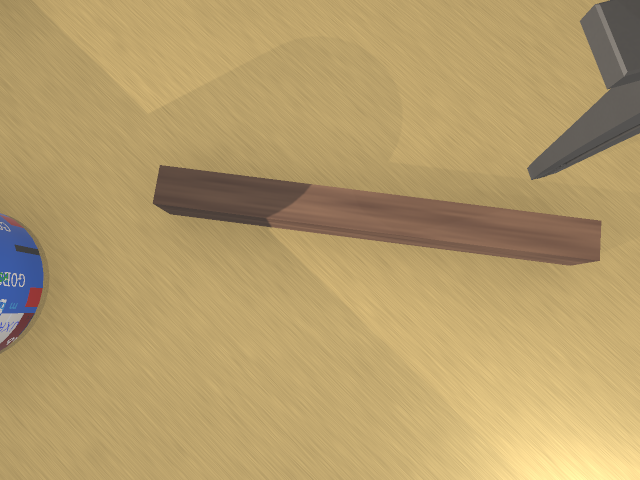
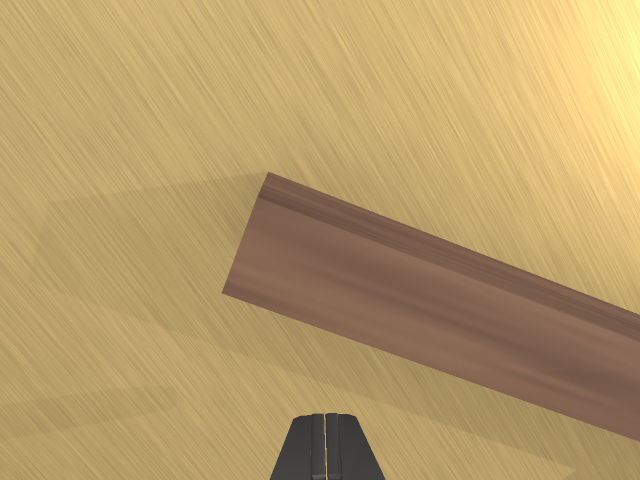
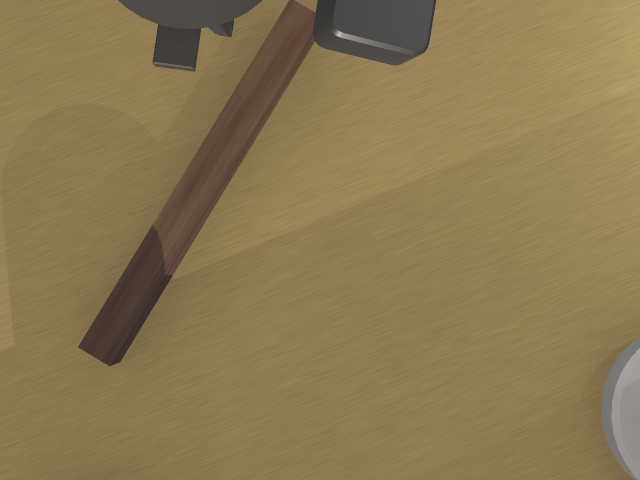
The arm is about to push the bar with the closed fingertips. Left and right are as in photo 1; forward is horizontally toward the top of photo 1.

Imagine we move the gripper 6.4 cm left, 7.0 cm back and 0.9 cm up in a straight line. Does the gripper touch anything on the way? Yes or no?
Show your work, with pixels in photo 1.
Path of the gripper's tip: [539, 171] to [409, 328]
Height above the table: 2.1 cm to 3.0 cm
After 1.9 cm, a finger hits the bar at [506, 209].
Answer: Yes
